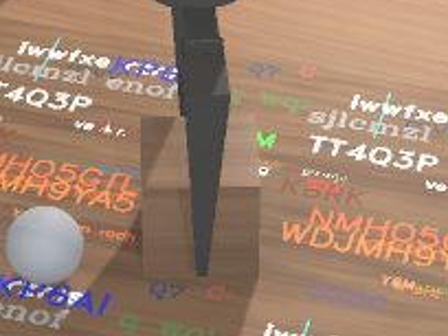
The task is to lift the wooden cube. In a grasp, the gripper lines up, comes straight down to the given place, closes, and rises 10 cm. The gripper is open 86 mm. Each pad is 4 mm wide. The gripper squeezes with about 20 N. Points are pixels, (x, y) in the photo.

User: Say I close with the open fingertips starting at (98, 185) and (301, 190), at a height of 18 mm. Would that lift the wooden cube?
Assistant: Yes.
